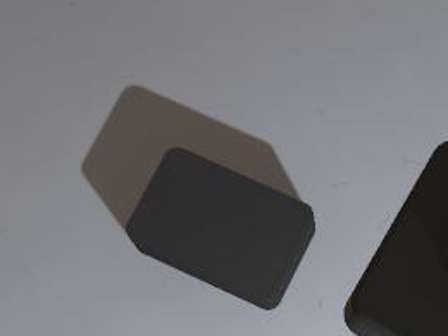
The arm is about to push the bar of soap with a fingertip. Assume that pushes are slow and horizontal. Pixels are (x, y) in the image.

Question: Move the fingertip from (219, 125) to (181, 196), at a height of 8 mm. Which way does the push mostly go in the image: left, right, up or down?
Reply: down

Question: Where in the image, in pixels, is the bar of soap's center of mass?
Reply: (222, 228)

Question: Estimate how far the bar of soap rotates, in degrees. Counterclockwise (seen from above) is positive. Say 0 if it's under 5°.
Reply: 25
